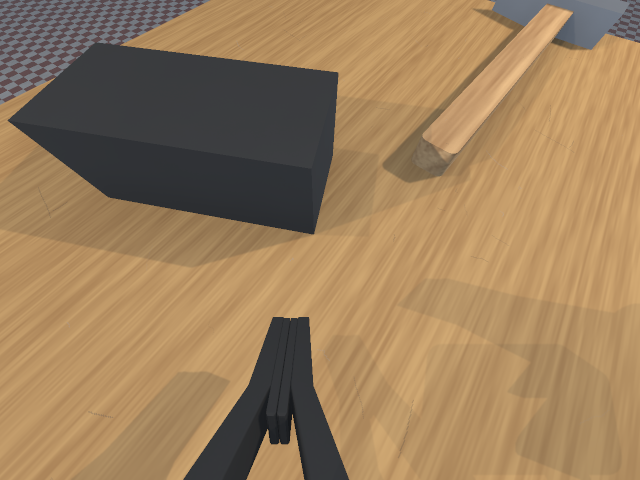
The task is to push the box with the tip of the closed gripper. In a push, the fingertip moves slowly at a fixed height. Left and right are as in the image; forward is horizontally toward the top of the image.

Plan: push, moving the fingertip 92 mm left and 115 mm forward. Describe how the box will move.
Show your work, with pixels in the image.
The push goes from (291, 330) to (141, 118).
In the image, it goes mostly up.
The center of mass is at (209, 142). Projected to the push's height, it's at (203, 130).
The push's line passes left of the center of mass.
Pushing up, left of the center of mass, turns it clockwise.
Answer: It slides, and turns clockwise by about 25° (seen from above).

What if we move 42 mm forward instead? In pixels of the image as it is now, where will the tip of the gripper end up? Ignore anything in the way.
(296, 230)

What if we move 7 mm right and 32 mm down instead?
(312, 336)

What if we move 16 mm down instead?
(295, 334)

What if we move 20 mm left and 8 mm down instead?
(243, 332)
